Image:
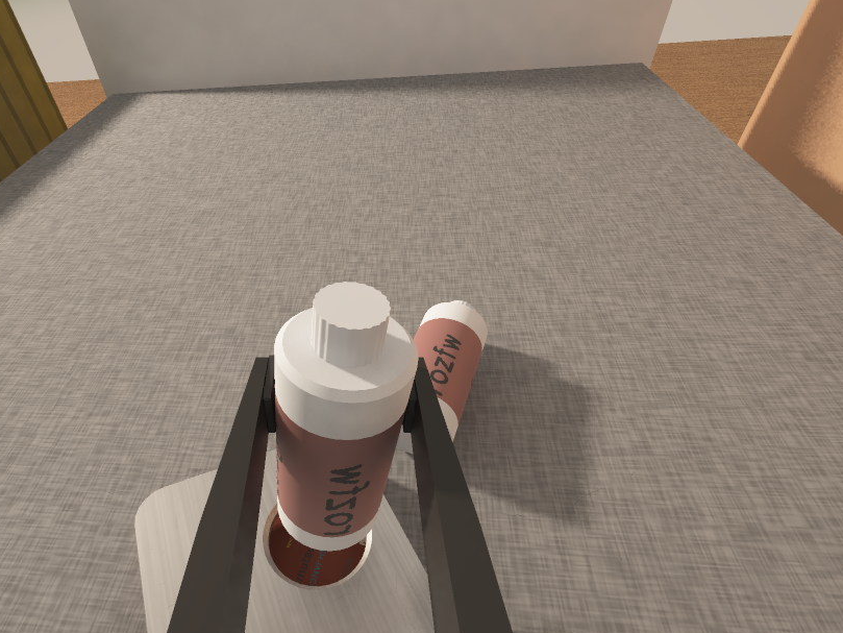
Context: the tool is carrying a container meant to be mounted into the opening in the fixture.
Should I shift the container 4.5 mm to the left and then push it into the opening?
Not yet. Tilt the container's tail end 4° to the left, pivoting on its leading end. Then make that move, and push it straight in.
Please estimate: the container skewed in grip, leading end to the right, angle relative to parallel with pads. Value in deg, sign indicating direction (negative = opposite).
-5
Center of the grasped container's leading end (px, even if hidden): (327, 504)
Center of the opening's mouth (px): (317, 533)
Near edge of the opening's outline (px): (319, 584)
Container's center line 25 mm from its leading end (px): (332, 465)
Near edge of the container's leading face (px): (330, 547)
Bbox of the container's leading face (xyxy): [283, 466, 372, 547]
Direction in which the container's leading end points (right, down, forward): [-0.08, 0.72, 0.69]
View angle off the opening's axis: 26°
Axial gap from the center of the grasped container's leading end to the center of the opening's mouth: 21.9 mm
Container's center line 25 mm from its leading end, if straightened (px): (326, 465)
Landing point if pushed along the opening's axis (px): (328, 532)
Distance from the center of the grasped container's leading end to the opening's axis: 4.5 mm
